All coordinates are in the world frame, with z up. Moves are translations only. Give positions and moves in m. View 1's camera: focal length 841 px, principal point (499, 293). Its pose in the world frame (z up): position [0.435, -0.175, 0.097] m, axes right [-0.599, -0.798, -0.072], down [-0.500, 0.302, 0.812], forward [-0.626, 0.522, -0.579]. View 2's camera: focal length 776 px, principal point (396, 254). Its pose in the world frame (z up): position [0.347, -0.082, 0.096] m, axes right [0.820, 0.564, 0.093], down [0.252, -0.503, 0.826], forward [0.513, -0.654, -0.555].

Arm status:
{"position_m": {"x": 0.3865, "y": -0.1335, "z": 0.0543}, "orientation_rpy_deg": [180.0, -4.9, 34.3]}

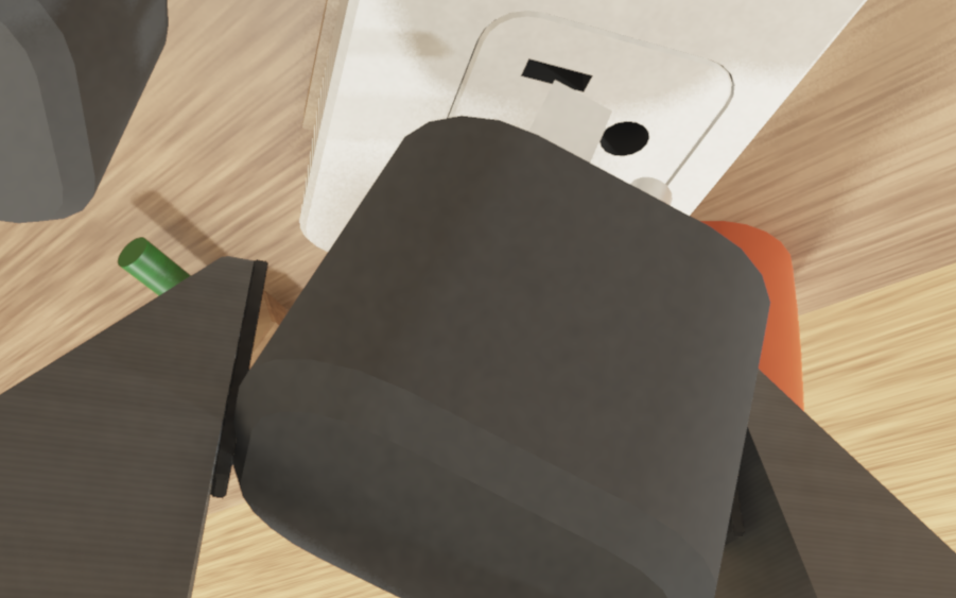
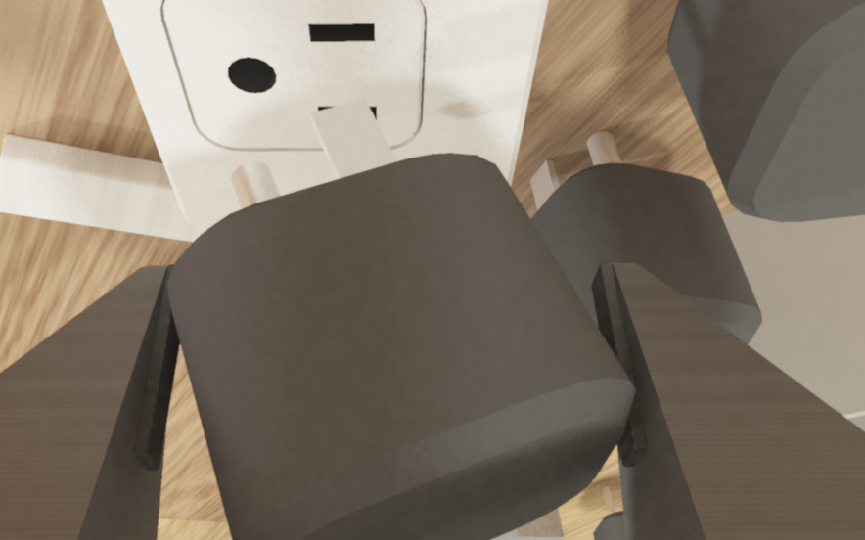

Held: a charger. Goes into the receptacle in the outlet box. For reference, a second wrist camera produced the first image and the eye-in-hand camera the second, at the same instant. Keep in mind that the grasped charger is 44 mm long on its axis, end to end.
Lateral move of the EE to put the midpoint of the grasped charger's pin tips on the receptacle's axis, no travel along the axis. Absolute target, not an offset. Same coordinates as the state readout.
{"x": 0.3843, "y": -0.1299, "z": 0.0543}
